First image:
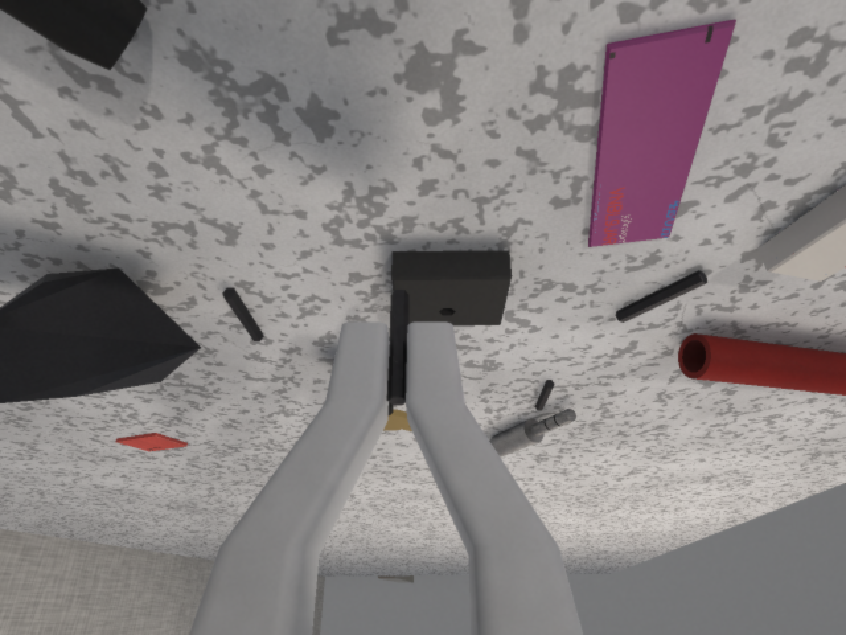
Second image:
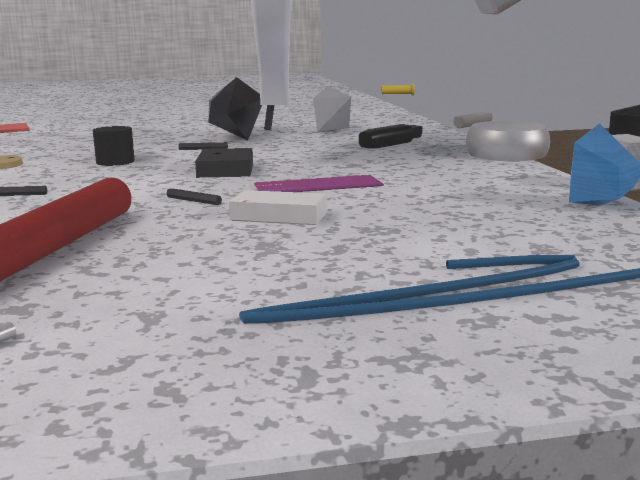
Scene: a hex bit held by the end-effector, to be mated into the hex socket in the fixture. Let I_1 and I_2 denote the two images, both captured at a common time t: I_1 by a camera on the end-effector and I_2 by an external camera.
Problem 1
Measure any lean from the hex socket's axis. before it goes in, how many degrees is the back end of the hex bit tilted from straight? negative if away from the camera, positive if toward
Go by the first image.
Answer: +9.5°
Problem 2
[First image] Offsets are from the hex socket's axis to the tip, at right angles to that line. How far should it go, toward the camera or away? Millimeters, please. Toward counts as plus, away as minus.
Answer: -26.7 mm
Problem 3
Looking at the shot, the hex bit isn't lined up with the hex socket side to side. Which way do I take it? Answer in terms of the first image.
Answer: Right
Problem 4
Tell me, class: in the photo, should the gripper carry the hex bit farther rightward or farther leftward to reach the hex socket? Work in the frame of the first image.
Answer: It should carry it farther rightward.
